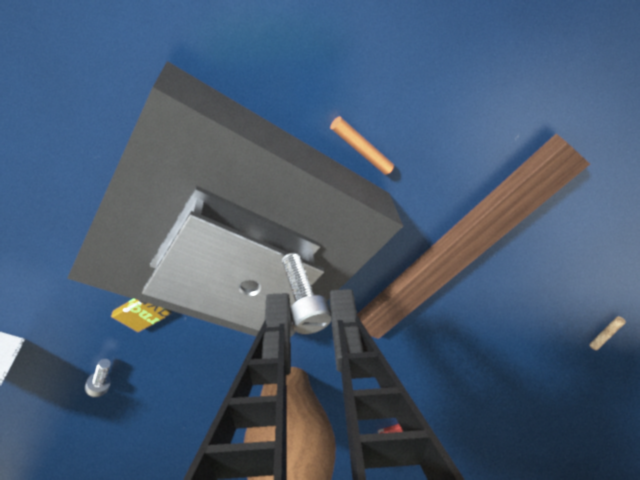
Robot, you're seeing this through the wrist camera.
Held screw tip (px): [290, 259]
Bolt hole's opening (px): [249, 287]
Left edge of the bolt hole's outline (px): [240, 288]
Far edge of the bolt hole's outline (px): [250, 294]
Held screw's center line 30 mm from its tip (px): [312, 319]
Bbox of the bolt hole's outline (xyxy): [240, 281, 259, 294]
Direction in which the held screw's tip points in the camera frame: [-0.31, -0.73, 0.61]
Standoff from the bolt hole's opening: 0.11 cm
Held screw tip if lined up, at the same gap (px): [249, 289]
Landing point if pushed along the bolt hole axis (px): [290, 257]
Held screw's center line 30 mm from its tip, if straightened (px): [295, 315]

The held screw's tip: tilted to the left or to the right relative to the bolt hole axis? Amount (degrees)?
Left, 12 degrees

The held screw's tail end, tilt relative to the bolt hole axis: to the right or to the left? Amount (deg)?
Right, 12 degrees

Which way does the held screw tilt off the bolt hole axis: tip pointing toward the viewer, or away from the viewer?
Toward

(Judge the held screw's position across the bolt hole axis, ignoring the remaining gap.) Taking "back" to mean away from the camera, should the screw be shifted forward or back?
back

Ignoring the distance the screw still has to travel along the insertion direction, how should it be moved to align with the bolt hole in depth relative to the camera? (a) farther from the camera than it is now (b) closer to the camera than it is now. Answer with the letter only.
a
